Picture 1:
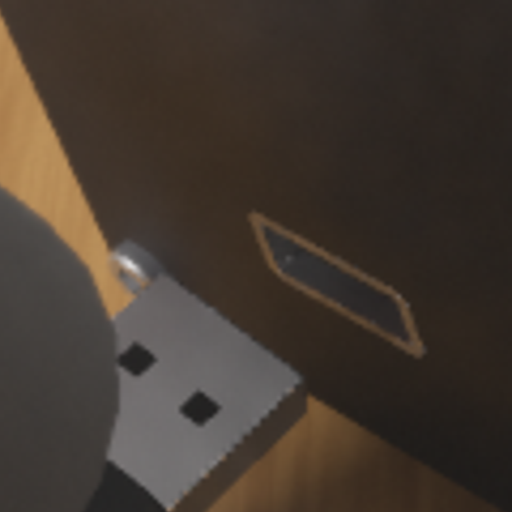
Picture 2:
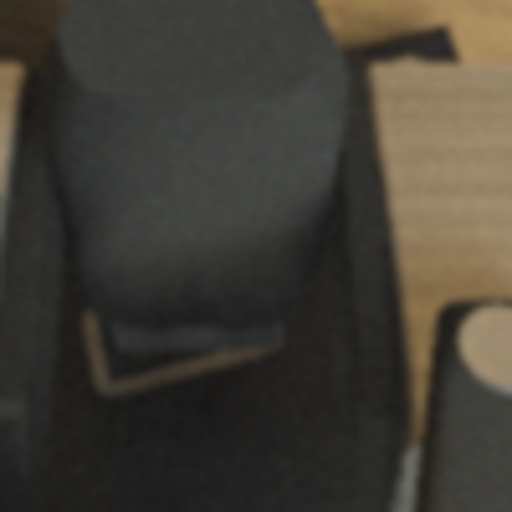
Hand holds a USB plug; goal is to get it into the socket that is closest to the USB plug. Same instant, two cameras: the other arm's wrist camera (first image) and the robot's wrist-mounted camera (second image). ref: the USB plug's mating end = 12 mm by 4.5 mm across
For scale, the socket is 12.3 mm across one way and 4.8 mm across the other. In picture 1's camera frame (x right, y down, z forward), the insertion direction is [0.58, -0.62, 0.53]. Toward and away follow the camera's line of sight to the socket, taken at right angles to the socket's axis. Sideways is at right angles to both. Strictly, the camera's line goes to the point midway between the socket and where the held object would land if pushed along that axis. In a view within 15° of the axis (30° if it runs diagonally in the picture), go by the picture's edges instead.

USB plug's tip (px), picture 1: [237, 339]
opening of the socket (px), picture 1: [336, 283]
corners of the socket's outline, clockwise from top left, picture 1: [259, 221], [397, 298], [413, 346], [278, 269]
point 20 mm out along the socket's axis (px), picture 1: [107, 502]
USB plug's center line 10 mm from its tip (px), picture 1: [120, 450]
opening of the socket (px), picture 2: [180, 328]
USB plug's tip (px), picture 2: [196, 318]
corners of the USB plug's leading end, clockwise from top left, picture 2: [115, 286], [277, 286], [278, 350], [113, 350]
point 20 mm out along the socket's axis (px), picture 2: [177, 240]
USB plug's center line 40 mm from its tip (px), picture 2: [193, 97]
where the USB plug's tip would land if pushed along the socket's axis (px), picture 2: [196, 348]
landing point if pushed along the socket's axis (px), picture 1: [320, 261]
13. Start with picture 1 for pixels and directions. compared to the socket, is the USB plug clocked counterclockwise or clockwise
clockwise
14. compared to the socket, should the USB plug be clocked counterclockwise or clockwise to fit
counterclockwise
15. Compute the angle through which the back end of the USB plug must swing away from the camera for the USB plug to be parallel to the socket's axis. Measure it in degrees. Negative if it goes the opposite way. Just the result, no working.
0
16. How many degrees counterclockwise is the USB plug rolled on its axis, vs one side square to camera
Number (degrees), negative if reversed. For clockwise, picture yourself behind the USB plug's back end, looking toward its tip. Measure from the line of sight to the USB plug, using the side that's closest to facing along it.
+24
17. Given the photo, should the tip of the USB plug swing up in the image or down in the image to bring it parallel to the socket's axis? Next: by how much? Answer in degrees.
0°
